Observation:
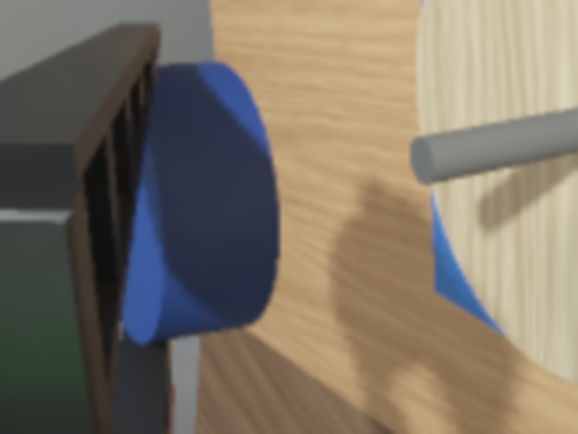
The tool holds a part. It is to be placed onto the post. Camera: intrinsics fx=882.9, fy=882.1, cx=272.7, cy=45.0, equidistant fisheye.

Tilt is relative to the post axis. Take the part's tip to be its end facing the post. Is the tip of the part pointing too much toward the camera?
No

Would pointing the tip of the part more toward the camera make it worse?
No

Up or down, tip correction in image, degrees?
Up 3°

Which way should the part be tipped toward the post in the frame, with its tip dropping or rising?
rising

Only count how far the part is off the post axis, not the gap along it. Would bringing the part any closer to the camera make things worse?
No
